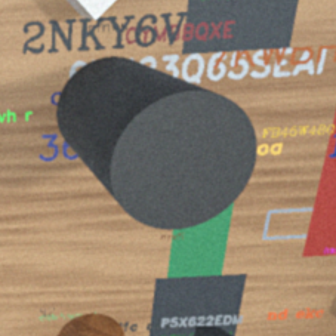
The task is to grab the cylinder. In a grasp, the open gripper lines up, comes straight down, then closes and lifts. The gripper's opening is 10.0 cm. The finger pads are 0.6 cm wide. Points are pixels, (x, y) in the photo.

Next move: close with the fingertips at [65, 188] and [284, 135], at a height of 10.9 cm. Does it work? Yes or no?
Yes
